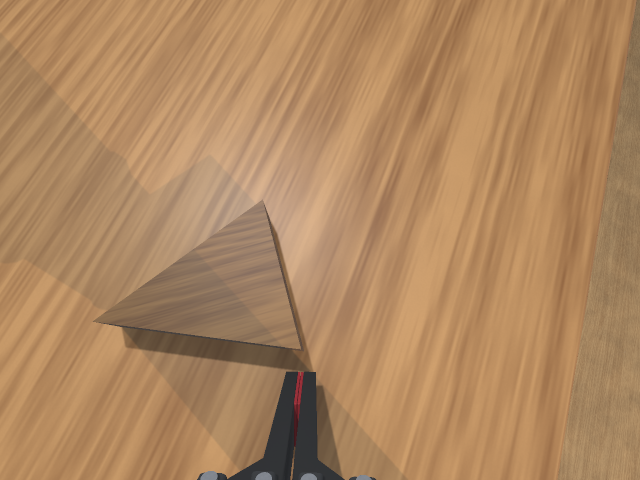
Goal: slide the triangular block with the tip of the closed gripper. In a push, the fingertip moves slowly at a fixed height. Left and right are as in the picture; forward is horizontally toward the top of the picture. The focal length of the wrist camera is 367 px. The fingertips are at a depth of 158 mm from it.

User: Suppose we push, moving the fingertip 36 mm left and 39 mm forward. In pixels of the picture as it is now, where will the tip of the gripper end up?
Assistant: [224, 301]

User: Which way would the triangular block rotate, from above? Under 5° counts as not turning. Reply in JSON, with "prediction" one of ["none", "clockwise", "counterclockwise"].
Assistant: {"prediction": "counterclockwise"}

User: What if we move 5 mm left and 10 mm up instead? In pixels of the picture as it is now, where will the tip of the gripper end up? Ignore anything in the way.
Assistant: [286, 393]

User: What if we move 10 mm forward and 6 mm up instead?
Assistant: [300, 367]

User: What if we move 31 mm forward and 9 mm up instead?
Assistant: [300, 315]

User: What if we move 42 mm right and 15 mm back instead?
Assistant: [401, 430]
